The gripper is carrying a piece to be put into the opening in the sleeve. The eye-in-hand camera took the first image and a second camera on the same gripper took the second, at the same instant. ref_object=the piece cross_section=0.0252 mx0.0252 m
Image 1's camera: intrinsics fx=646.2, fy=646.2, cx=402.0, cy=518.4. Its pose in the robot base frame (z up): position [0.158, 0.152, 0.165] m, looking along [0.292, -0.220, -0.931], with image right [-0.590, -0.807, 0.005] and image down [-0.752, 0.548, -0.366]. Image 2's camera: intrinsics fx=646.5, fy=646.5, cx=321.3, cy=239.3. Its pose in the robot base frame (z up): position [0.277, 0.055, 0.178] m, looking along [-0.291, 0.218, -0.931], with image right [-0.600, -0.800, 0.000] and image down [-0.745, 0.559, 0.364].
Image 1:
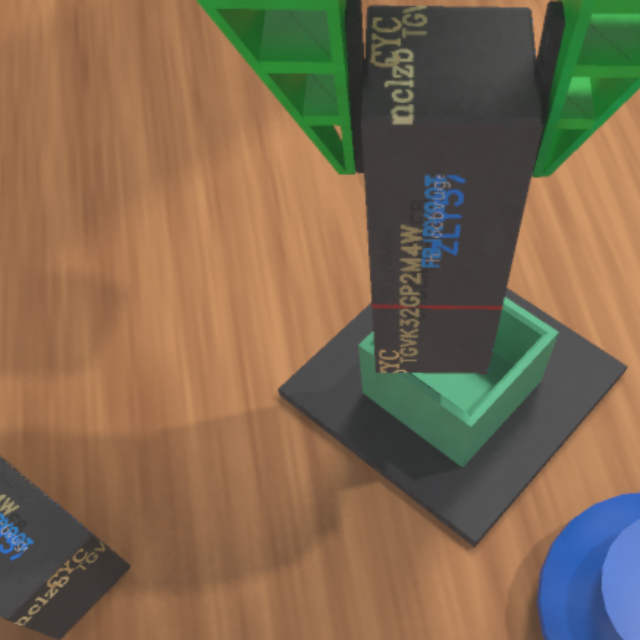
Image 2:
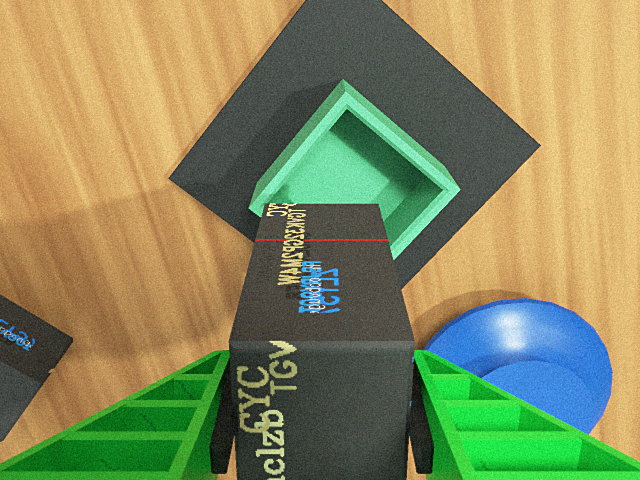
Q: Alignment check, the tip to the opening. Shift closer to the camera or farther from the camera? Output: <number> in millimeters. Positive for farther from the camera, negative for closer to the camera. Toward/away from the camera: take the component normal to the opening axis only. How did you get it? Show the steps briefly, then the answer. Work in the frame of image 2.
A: Image 2: tip at x=321, y=254, opening at x=354, y=199
Image 1: tip at x=431, y=329, opening at x=459, y=338
Let g be the gap along the axis, d the offset away from image 2's camera, and s the offset to the right in image 2
s ≈ -8.6 mm
In image 2 it looks 11.5 mm out along the axis: 0.31 g + 0.95 d + 0.08 s = 11.5
In image 1 it looks 1.3 mm out along the axis: 0.61 g - 0.78 d + 0.16 s = 1.3
Solving: g = 14.7 mm, d = 8.0 mm
Answer: -8.0
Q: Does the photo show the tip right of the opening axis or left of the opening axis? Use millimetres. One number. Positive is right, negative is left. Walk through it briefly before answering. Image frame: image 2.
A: Tip at x=321, y=254, opening at x=354, y=199
Gap along the axis ≈ 14.8 mm
Pushed straight in, it lands at x=321, y=232
Its miss has a component of 34.5 px left
Scale that way ≈ 4.03 px/mm
Offset = 34.5 / 4.03 = 8.6 mm
Answer: -8.6
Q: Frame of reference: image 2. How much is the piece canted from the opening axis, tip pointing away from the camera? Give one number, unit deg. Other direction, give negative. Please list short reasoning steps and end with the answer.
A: If it were straight, the piece would be seen about 23° from end-on
It's seen about 23° from end-on
Its tail end leans 23 - 23 = 0°
Answer: 0
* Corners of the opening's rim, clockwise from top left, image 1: x=374, y=343, x=450, y=271, x=543, y=333, x=469, y=412
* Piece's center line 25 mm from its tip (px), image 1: x=437, y=247
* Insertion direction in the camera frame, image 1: [0.00, 0.37, 0.93]
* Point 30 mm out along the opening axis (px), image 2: x=360, y=244
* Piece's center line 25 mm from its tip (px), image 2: x=321, y=304
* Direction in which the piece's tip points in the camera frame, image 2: [0.00, -0.36, 0.93]
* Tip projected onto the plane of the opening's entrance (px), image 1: x=428, y=366
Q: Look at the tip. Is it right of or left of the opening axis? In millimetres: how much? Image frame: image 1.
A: 7.0 mm left
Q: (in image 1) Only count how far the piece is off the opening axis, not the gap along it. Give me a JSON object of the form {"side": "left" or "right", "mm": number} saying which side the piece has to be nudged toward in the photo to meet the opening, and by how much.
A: {"side": "right", "mm": 7.0}
